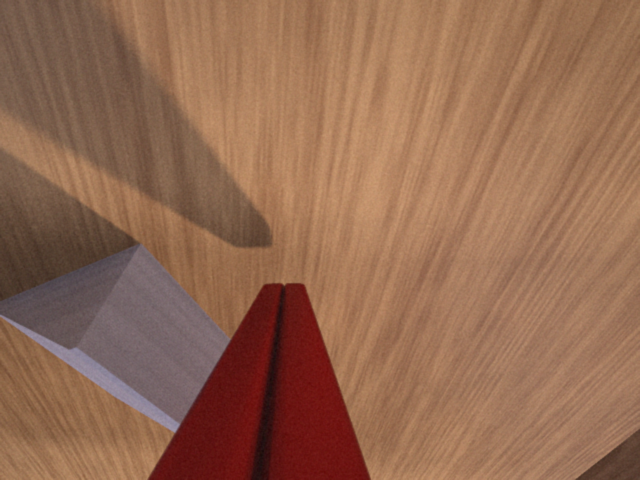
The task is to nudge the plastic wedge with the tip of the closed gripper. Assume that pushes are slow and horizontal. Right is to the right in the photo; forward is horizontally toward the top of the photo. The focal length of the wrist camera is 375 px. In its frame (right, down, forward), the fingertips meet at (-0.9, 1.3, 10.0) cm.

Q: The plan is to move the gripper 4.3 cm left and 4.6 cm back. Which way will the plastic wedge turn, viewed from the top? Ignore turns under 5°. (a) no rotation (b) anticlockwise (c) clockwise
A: c

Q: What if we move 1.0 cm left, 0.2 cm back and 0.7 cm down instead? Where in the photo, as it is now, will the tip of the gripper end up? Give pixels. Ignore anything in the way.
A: (252, 278)

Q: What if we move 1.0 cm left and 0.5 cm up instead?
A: (243, 304)
